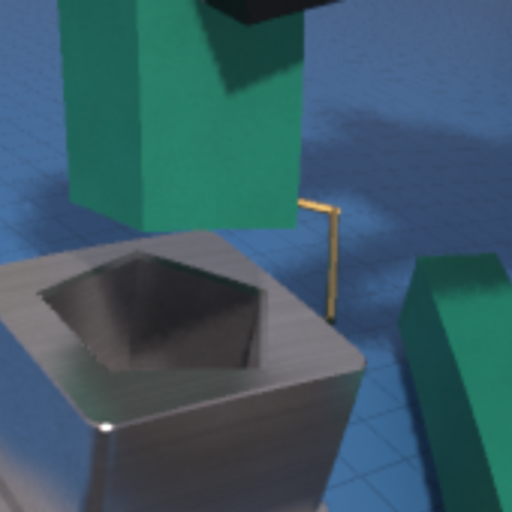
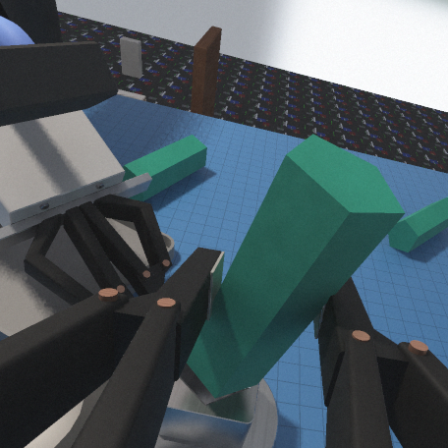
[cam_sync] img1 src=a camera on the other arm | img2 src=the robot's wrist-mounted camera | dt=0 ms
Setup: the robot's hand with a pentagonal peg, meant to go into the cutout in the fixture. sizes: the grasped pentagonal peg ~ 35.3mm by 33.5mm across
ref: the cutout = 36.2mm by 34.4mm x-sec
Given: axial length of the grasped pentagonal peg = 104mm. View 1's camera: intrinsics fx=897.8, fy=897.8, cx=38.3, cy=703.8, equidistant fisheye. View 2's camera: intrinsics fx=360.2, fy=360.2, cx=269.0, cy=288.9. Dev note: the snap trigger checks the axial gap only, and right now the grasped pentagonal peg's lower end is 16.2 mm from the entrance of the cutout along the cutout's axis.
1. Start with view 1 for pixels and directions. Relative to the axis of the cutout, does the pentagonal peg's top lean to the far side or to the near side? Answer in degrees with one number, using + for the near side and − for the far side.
-10
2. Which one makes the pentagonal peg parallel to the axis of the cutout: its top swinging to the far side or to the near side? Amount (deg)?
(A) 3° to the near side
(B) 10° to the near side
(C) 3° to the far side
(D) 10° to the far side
B
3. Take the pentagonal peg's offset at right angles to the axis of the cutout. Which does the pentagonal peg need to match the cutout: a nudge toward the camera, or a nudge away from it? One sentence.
It needs a nudge toward the camera.
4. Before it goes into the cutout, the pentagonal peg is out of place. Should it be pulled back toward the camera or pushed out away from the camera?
Pulled back
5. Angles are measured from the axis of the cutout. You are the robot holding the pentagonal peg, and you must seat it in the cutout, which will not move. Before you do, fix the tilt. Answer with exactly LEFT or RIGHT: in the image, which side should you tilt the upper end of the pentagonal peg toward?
RIGHT
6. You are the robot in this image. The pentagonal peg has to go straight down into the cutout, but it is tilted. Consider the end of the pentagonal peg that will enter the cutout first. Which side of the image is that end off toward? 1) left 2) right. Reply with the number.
2
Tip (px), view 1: [192, 203]
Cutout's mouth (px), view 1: [164, 309]
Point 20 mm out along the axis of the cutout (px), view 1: [178, 195]
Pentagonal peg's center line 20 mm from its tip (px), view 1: [191, 76]
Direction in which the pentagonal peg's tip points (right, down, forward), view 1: [0.07, 0.70, 0.72]
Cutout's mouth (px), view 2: [214, 368]
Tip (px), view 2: [224, 361]
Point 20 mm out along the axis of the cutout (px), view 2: [219, 346]
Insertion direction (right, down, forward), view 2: [-0.21, 0.68, 0.70]
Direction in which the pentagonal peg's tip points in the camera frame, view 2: [-0.40, 0.62, 0.68]
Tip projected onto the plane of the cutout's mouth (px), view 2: [220, 379]
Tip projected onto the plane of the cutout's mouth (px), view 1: [180, 292]
